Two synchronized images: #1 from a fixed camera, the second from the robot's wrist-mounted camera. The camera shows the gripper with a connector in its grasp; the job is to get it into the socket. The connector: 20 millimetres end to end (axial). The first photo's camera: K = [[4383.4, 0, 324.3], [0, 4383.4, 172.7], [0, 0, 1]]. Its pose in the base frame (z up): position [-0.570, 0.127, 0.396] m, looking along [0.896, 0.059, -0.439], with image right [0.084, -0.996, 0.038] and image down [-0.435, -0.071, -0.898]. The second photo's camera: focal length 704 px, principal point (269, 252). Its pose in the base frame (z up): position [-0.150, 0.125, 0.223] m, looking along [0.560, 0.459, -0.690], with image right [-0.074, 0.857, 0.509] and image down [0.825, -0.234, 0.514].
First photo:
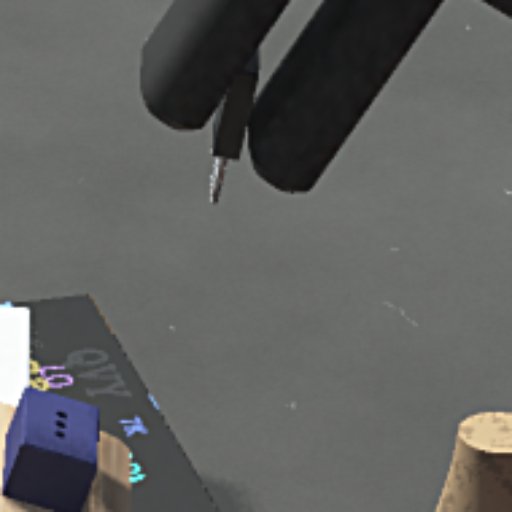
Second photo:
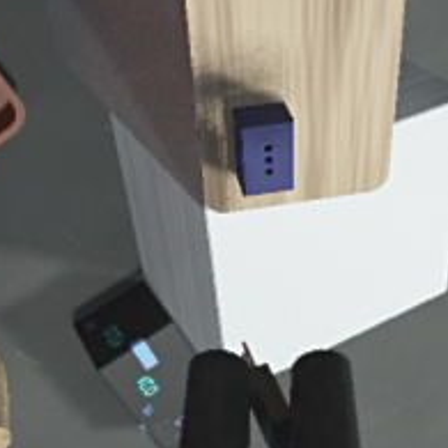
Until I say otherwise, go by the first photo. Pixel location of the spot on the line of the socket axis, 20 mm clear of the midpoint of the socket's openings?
(112, 291)

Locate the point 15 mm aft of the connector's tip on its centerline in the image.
(238, 89)

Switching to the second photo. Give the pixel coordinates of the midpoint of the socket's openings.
(268, 160)

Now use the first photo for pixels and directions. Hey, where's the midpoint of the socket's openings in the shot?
(61, 424)

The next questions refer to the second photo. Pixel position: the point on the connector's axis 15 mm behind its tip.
(273, 417)

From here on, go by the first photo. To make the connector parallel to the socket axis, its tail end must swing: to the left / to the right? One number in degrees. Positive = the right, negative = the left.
7.0

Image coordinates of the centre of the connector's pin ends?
(213, 192)

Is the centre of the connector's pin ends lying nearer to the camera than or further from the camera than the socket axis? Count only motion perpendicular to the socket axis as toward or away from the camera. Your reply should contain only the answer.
further

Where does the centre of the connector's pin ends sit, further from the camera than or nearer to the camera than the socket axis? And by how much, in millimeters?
further, 23.5 mm

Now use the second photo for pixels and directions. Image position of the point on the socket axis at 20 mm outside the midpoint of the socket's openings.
(295, 219)

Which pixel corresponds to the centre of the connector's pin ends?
(243, 353)

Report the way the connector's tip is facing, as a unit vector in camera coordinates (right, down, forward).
[-0.34, -0.57, 0.75]

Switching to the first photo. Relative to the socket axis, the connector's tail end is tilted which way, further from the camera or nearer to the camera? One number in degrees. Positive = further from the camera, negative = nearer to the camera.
-1.1

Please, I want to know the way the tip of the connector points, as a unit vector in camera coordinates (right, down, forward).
[-0.22, 0.88, 0.42]

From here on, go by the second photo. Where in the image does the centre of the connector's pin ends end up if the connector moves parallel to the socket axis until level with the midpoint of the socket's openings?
(218, 261)

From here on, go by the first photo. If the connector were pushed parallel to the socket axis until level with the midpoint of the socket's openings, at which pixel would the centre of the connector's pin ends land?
(146, 366)
